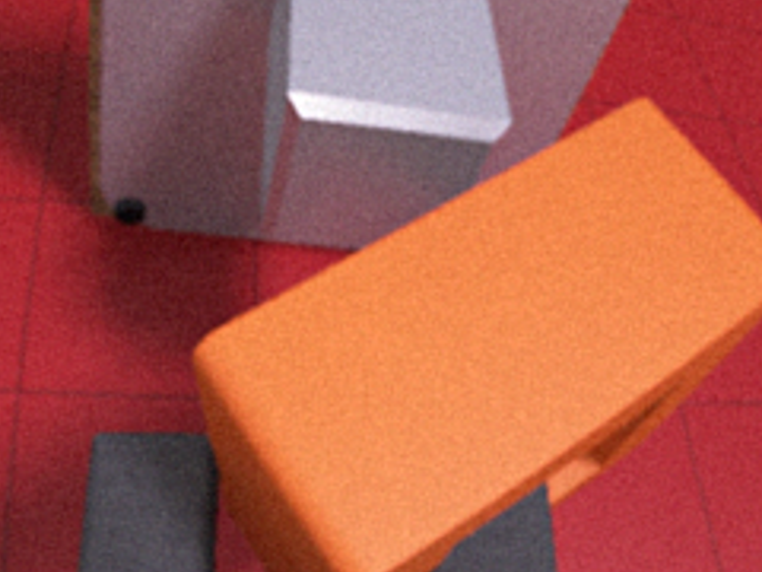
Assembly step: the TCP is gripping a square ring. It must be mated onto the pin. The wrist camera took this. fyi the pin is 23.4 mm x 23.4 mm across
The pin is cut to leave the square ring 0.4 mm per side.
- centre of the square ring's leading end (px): (414, 329)
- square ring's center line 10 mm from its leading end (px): (477, 413)
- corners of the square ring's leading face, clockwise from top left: (187, 343), (652, 89), (536, 321), (225, 511)
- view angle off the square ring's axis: 73.0°
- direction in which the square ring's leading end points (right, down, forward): [-0.54, -0.75, 0.39]
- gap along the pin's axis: 20.3 mm
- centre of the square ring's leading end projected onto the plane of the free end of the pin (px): (402, 167)
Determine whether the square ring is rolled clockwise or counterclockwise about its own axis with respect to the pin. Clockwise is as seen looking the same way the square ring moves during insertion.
counterclockwise
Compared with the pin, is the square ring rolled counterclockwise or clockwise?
counterclockwise
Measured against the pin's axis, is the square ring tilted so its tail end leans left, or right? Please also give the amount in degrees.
right, 31.9°
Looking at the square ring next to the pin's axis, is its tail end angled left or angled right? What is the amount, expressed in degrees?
right, 31.9°
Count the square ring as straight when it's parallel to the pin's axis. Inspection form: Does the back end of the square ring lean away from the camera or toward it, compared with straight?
The back end leans 10.9° away from the camera.
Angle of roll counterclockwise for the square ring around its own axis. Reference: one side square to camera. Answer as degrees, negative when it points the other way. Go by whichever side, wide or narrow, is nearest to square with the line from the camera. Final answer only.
-21.1
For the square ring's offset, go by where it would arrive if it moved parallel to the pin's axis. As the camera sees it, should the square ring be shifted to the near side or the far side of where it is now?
the far side
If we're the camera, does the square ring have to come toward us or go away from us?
away from us
